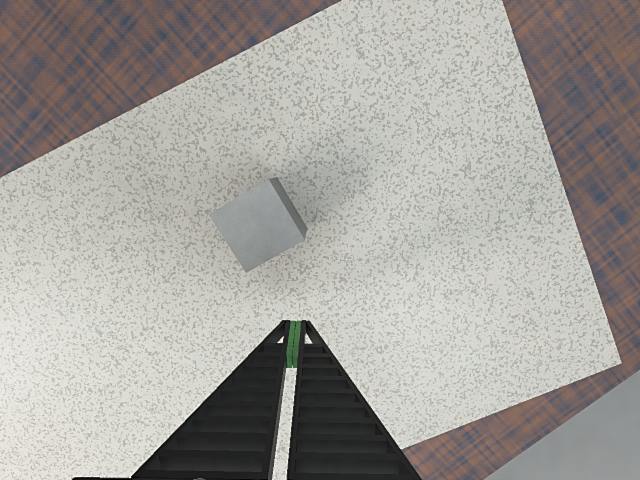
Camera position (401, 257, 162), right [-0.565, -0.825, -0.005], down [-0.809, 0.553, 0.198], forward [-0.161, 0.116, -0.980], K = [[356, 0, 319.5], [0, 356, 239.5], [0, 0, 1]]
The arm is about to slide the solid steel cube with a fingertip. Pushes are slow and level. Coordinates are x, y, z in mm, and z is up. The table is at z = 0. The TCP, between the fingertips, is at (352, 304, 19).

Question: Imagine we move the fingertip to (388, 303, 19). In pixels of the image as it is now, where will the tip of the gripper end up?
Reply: (247, 257)

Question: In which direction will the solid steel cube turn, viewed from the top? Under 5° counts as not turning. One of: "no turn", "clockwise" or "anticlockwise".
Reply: clockwise

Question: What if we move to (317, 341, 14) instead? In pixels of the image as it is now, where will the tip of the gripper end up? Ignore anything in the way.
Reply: (275, 420)

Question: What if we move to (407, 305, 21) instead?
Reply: (214, 226)
